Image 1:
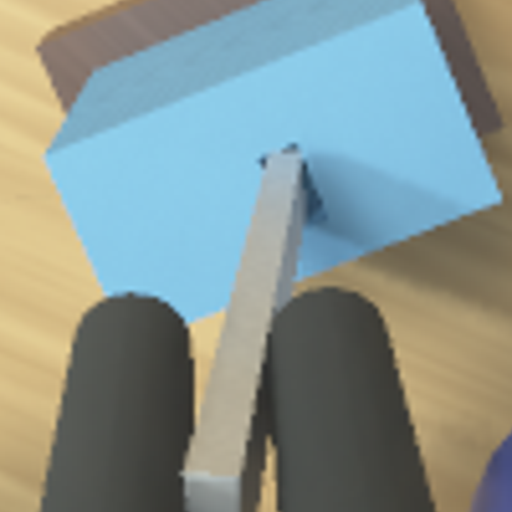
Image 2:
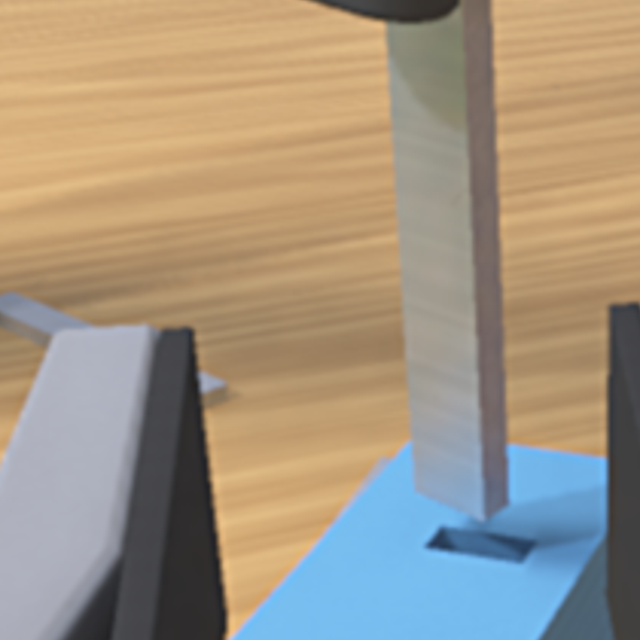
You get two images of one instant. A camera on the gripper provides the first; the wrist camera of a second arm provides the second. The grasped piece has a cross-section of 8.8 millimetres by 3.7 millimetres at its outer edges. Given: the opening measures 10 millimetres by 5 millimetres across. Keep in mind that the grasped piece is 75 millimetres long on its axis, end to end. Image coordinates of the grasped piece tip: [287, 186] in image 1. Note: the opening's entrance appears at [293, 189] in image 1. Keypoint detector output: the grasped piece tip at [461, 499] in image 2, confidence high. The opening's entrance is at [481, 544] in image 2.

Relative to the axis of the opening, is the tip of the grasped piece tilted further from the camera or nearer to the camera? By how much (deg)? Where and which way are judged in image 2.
5° further

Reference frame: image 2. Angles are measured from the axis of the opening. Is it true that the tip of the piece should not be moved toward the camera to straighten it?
No

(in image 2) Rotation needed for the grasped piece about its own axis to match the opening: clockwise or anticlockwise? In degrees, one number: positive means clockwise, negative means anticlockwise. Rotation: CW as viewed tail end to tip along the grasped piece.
-21

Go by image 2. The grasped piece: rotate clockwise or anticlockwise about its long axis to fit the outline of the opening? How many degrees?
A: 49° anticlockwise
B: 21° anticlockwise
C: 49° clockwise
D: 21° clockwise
B

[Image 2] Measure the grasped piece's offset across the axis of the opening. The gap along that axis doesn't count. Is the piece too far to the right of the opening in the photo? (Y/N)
N

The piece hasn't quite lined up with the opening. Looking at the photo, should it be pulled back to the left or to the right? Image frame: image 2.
It should be pulled back to the right.

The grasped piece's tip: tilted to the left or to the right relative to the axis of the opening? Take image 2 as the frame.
right

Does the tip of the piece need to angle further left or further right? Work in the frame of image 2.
Further left
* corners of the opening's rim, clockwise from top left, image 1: [257, 159], [296, 143], [329, 219], [290, 234]
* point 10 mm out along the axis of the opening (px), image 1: [295, 214]
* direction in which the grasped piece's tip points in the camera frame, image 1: [0.12, -0.18, 0.98]
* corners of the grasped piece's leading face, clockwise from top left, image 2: [414, 493], [440, 477], [509, 506], [484, 523]
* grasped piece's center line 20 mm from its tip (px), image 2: [452, 310]
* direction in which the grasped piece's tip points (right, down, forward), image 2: [0.05, 0.87, 0.49]
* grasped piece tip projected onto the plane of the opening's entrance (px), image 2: [462, 542]
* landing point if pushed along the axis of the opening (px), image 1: [286, 175]

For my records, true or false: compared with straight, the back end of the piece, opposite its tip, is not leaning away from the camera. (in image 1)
False
